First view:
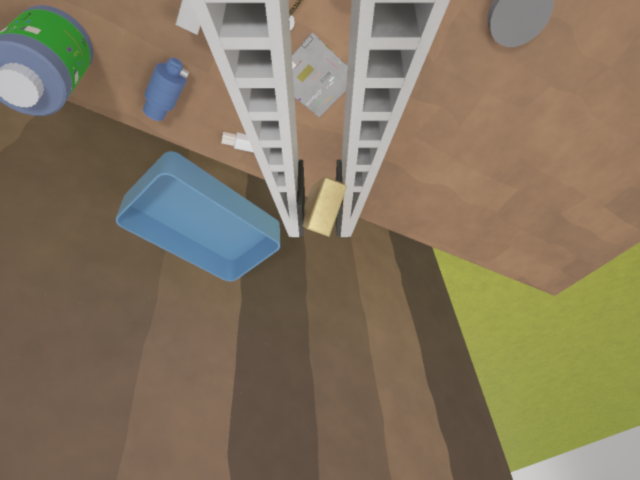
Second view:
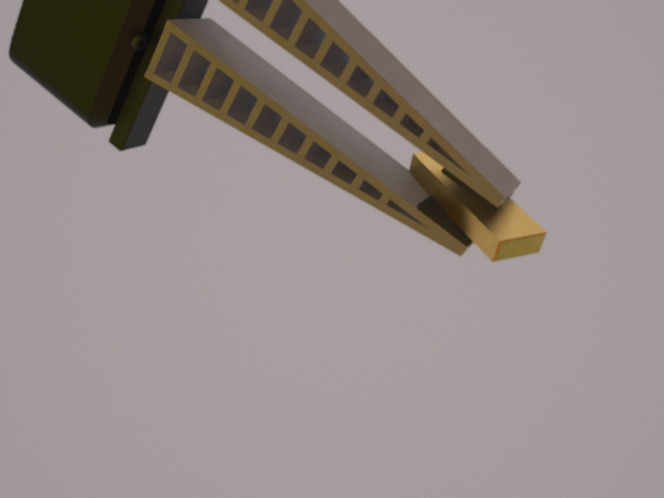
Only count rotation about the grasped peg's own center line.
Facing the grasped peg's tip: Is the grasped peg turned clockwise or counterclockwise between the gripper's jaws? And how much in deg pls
19° counterclockwise
